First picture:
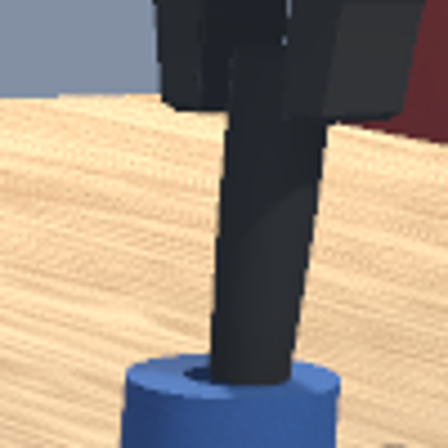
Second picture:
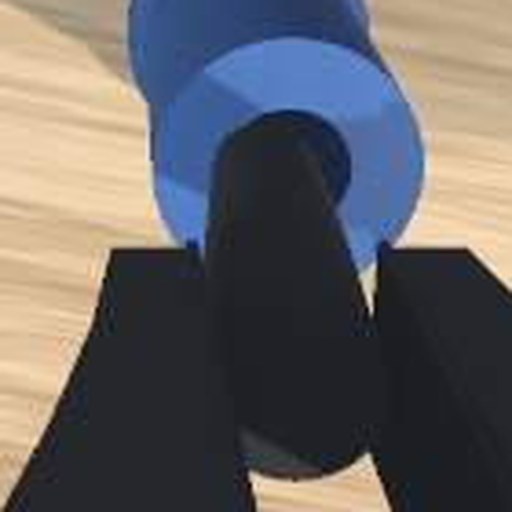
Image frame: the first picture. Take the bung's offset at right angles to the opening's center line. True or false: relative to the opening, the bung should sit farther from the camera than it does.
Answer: True

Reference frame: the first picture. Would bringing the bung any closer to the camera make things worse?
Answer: Yes

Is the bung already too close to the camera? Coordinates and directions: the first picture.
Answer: Yes

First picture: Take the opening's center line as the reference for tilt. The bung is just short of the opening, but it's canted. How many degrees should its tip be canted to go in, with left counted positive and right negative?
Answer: -2°

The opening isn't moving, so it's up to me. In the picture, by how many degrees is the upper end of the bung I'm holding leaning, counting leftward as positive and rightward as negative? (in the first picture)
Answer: -2°

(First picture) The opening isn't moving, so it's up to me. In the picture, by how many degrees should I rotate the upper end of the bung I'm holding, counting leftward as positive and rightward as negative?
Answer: 2°

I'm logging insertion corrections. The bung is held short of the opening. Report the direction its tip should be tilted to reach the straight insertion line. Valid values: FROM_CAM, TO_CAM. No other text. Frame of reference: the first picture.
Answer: TO_CAM

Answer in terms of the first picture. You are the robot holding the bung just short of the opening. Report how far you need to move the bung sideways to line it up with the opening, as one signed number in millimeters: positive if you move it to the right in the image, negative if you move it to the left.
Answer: -1.7 mm

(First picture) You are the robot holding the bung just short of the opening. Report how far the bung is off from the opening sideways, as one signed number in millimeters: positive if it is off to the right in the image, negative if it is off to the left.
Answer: +1.7 mm
